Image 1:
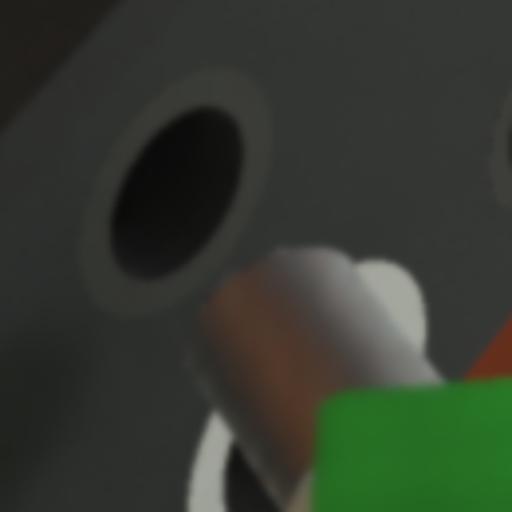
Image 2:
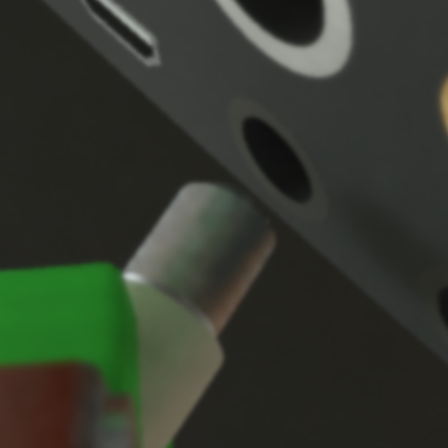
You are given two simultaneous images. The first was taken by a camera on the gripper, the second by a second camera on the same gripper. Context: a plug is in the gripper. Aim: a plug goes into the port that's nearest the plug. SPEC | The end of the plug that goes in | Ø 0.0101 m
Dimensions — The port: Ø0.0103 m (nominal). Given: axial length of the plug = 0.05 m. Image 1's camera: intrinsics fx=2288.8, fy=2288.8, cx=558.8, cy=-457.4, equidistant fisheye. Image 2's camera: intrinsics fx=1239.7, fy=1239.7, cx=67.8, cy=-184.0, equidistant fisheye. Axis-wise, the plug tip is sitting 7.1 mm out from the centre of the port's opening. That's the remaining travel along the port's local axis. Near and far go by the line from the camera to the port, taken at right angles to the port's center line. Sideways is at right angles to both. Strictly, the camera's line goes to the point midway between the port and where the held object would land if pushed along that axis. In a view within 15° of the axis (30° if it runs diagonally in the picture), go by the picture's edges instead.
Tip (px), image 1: [258, 300]
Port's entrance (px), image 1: [177, 194]
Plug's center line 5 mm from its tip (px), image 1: [306, 367]
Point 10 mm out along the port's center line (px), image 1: [321, 276]
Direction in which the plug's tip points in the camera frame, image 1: [-0.55, -0.47, 0.69]
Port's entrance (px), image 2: [276, 160]
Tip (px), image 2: [234, 208]
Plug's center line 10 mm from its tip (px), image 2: [179, 290]
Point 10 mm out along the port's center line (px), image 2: [196, 218]
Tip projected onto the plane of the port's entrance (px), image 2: [292, 165]
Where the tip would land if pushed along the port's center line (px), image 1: [158, 241]
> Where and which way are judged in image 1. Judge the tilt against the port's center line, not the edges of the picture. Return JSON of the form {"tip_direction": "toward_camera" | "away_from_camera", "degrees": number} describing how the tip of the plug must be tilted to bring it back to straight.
{"tip_direction": "toward_camera", "degrees": 6}
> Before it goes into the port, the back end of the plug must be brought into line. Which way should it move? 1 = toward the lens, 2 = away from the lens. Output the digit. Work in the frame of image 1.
2
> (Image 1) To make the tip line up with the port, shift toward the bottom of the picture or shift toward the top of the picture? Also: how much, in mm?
2.7 mm up
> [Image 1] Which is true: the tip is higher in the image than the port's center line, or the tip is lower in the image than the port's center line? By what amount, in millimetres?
2.7 mm lower
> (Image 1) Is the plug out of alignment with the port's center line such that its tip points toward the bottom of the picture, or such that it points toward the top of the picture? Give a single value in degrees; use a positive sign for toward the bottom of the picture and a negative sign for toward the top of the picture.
-20
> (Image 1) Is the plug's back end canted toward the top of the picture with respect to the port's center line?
No
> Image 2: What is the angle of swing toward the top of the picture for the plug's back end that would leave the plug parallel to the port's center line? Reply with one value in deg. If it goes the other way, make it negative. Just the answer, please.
18
